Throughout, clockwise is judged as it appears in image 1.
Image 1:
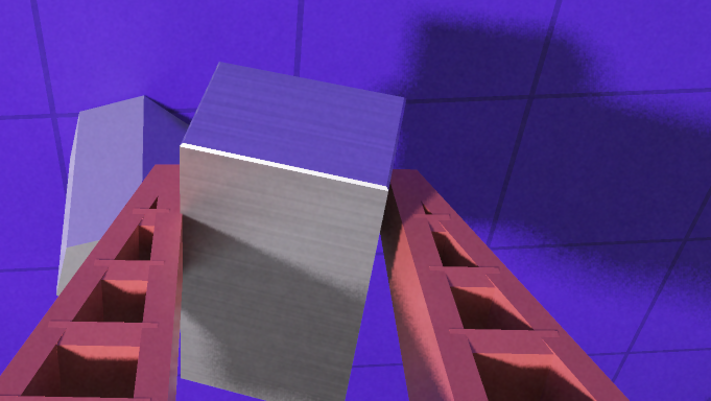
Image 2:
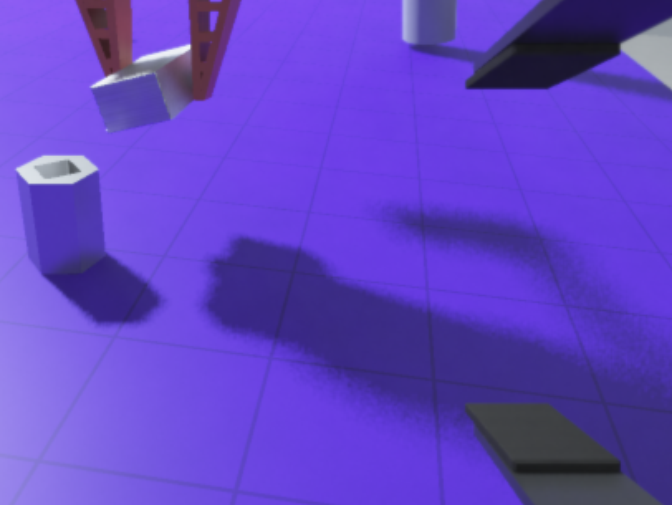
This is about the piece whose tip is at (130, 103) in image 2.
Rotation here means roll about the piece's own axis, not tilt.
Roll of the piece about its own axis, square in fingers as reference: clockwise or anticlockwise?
Clockwise
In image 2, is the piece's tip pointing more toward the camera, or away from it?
Toward
